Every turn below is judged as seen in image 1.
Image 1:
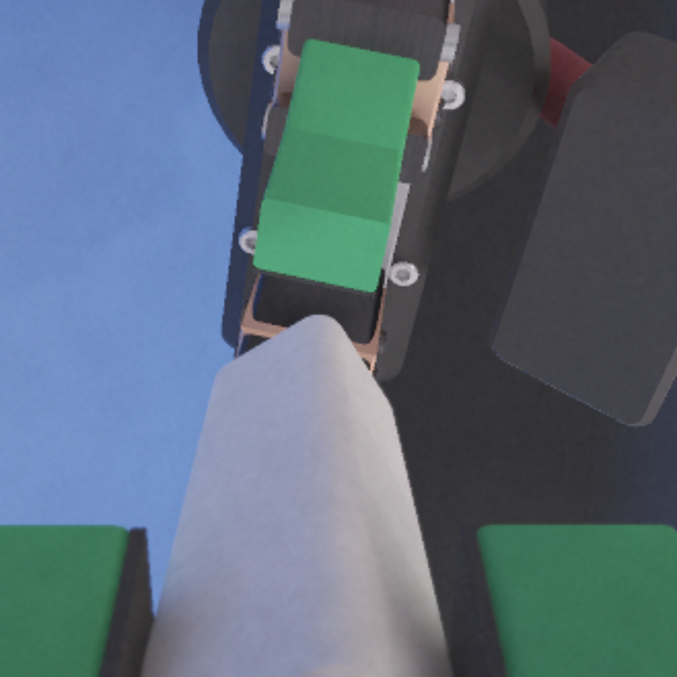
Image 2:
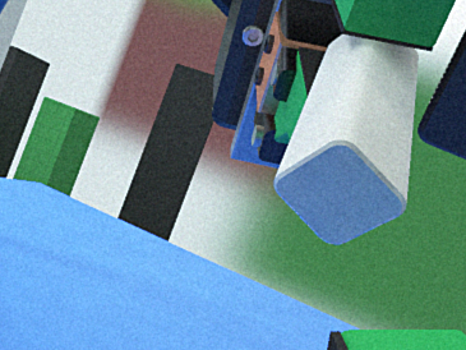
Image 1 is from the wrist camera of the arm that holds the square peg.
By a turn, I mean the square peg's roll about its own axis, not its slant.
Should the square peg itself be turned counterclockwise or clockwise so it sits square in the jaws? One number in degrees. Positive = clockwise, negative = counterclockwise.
+31

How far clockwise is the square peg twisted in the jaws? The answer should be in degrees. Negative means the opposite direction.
-31
